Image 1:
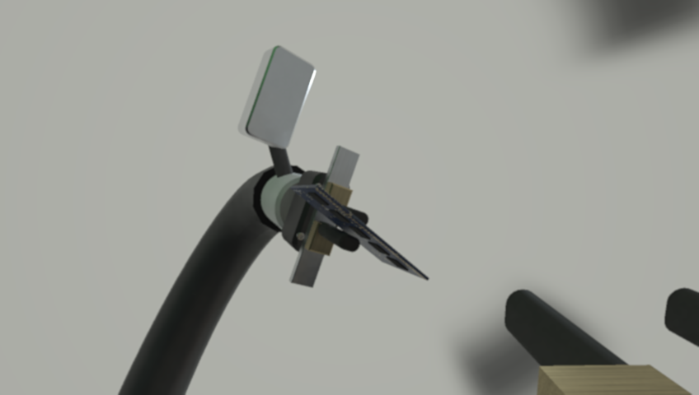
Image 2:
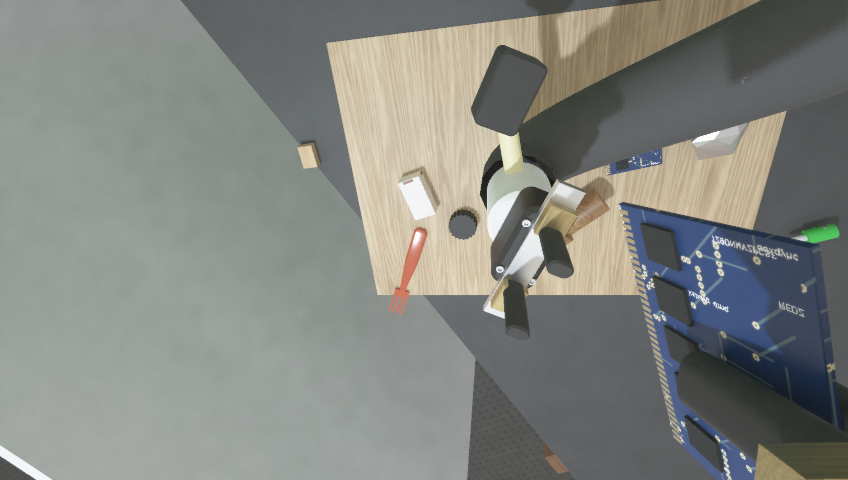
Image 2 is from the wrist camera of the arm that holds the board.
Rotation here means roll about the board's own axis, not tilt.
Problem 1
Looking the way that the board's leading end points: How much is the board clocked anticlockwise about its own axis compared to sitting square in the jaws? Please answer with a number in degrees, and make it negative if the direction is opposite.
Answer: +20
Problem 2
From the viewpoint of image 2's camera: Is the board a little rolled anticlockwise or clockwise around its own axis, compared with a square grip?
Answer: Anticlockwise
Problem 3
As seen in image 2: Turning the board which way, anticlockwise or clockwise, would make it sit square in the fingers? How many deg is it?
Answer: 20 deg clockwise
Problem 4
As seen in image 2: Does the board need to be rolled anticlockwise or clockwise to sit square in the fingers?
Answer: Clockwise
